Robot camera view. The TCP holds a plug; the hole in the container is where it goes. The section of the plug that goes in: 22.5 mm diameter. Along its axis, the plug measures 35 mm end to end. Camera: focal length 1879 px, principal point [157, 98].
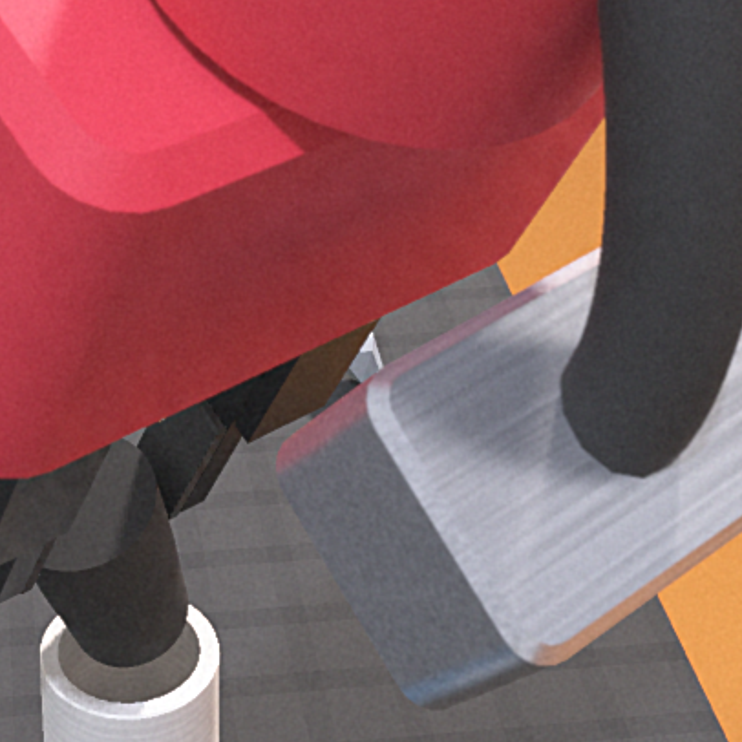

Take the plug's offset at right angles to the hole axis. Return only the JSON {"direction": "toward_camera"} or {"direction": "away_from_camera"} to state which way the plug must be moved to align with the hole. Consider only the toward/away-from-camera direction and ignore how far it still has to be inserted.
{"direction": "toward_camera"}
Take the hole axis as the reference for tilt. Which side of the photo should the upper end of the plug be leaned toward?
The right.
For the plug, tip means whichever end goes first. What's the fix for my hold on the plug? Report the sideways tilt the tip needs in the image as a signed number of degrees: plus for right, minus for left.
-11.9°
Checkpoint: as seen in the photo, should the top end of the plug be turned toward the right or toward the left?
right
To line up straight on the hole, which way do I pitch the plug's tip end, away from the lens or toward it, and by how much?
Toward the lens, 18.5°
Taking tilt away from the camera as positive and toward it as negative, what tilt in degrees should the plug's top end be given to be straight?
+18.5°
